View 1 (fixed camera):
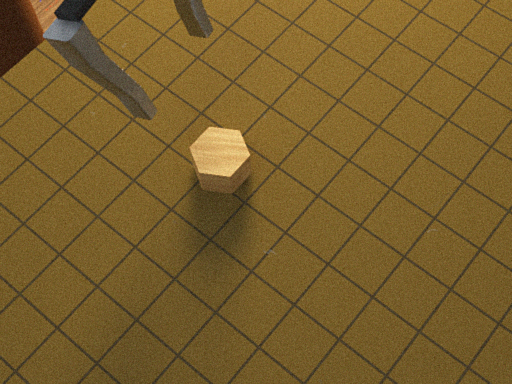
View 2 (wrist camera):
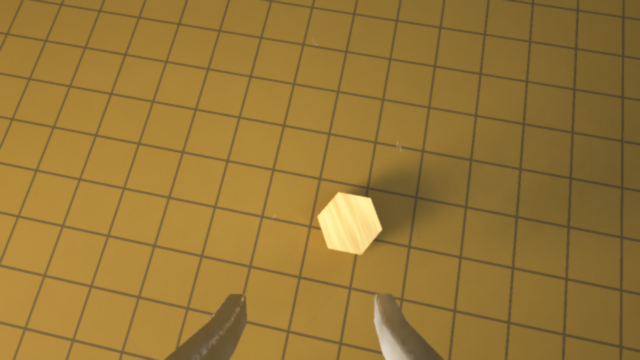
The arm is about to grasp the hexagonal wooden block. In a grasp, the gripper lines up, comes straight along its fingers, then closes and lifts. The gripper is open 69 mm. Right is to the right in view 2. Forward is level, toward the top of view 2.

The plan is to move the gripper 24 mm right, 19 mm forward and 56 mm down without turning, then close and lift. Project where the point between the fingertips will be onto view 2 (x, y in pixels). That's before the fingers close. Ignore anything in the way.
(347, 264)

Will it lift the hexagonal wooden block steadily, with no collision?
No.
